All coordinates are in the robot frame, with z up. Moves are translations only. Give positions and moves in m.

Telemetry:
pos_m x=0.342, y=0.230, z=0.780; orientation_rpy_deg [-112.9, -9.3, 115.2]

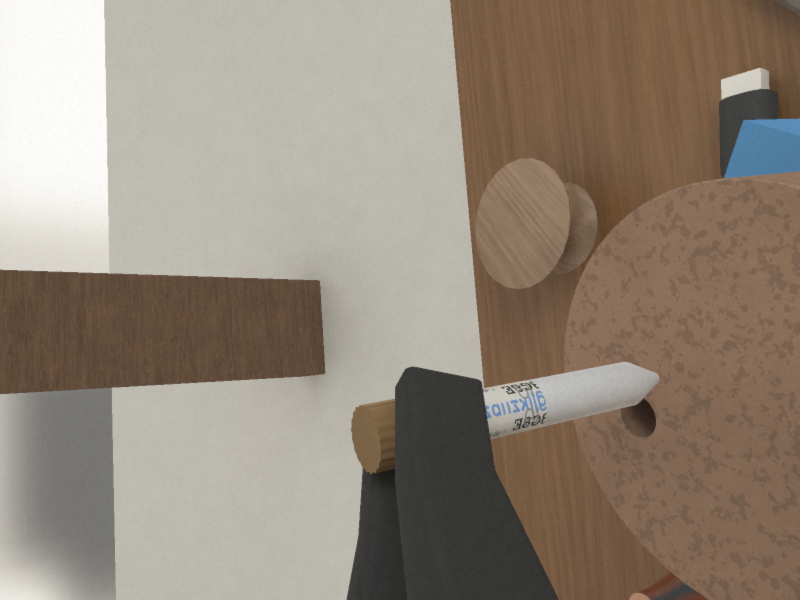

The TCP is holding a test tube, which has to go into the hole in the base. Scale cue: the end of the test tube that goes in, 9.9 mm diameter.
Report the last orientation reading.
[-112.9, -9.3, 115.2]
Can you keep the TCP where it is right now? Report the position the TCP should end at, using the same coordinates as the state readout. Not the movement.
x=0.342, y=0.230, z=0.780
